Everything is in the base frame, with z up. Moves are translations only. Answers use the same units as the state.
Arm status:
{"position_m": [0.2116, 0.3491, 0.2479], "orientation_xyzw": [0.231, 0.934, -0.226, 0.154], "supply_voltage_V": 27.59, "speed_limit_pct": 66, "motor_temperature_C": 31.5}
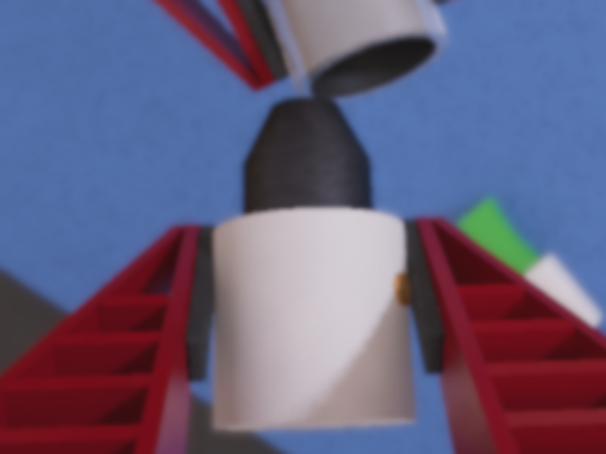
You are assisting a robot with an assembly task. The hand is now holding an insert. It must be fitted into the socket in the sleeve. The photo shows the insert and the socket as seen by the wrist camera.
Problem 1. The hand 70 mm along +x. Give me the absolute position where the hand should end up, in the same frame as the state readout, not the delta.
[0.2816, 0.3491, 0.2479]

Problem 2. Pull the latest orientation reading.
[0.231, 0.934, -0.226, 0.154]
